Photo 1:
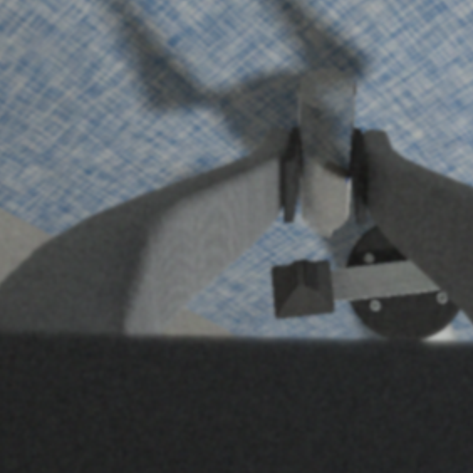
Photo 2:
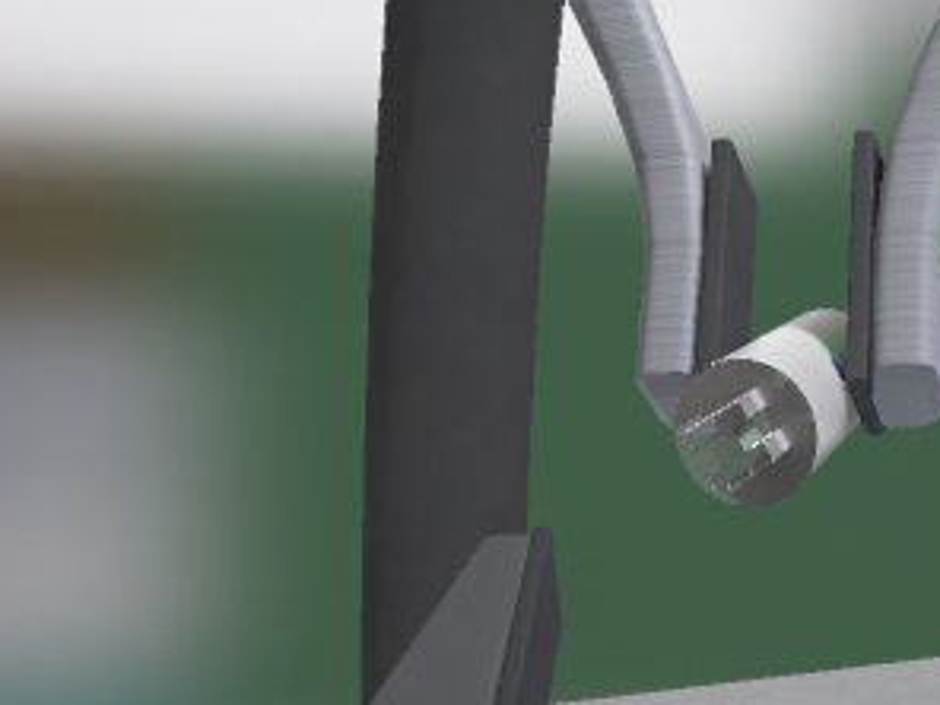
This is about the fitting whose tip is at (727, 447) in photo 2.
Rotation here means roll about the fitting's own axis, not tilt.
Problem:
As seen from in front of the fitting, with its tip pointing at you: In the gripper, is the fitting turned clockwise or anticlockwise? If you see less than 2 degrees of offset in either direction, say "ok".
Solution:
Anticlockwise
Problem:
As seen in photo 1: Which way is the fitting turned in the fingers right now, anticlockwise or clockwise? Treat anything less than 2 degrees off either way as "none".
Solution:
Clockwise
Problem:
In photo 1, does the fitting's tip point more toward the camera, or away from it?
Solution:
Away
